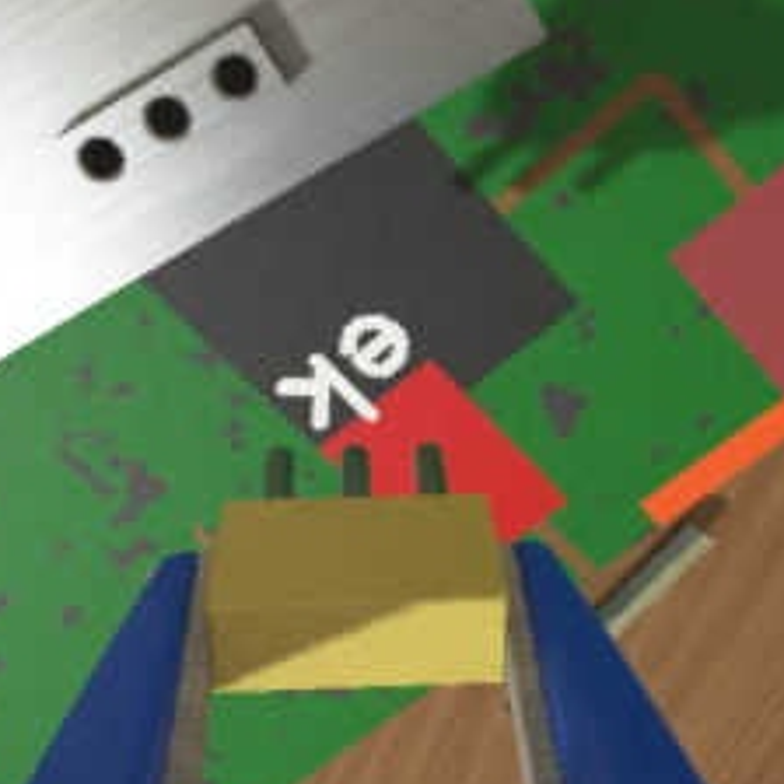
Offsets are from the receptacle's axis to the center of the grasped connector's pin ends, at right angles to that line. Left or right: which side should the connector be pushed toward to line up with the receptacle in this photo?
left
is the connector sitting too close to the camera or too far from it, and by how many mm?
too far from the camera, 31 mm
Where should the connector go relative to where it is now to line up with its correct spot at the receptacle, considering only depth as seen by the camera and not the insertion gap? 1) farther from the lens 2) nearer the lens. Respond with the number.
2
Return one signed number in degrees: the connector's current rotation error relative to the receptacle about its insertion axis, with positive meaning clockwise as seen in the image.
30
